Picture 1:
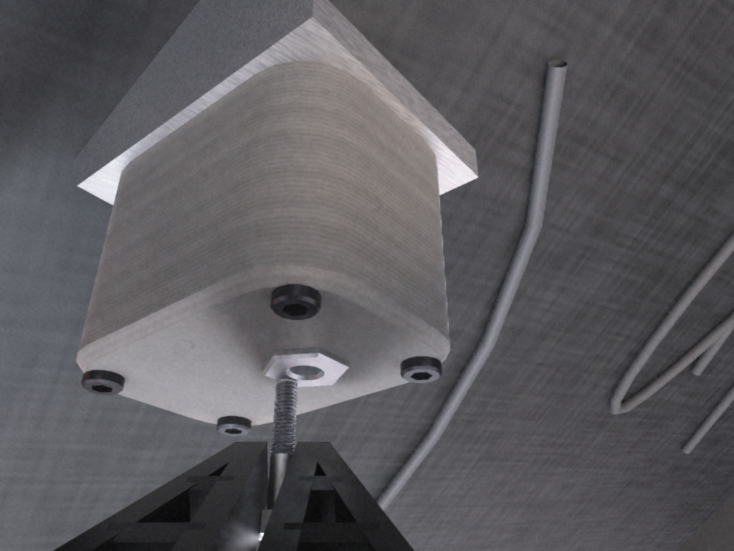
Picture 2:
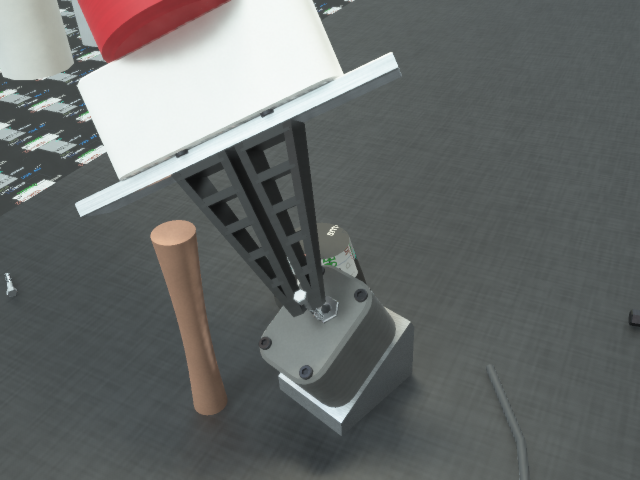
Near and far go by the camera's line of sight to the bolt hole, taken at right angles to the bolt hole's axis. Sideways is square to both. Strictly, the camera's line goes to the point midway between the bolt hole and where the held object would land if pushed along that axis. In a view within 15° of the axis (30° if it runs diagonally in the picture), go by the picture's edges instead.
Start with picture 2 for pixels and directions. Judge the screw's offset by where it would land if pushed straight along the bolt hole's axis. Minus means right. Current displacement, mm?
3.6 mm
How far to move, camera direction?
1.4 mm away from the camera.
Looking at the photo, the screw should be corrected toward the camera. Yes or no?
No
